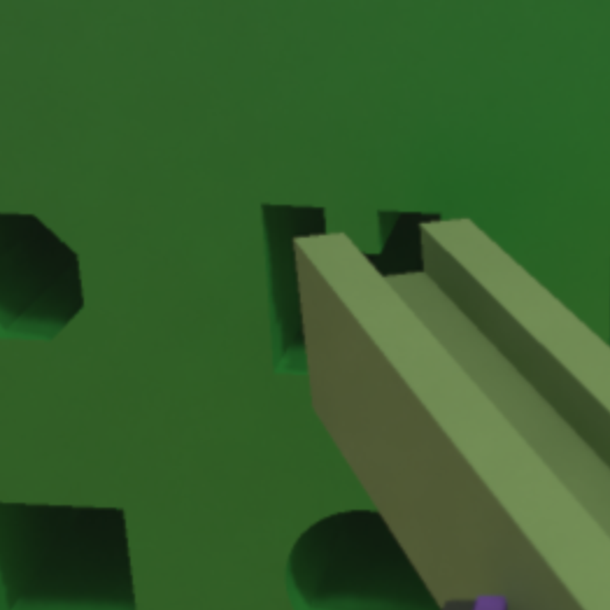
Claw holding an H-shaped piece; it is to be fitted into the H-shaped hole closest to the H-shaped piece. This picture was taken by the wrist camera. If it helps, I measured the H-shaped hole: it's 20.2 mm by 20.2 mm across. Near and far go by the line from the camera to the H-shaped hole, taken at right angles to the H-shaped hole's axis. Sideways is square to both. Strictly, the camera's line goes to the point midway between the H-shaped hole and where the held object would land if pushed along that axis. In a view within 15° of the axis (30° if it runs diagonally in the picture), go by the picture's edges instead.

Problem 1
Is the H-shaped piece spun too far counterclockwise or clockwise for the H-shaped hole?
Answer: Counterclockwise
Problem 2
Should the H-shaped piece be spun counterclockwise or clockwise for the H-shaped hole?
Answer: Clockwise
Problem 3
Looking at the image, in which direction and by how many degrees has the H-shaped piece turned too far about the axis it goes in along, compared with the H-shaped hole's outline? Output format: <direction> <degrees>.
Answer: counterclockwise 3
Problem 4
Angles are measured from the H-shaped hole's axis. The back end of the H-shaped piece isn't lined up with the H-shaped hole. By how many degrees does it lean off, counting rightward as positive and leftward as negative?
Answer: +21°
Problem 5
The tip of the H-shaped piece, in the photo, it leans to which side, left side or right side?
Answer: left
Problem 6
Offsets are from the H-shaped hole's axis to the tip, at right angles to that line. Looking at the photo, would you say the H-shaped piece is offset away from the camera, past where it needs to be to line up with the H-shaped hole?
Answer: No
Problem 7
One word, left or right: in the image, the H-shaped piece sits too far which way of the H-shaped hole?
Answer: right
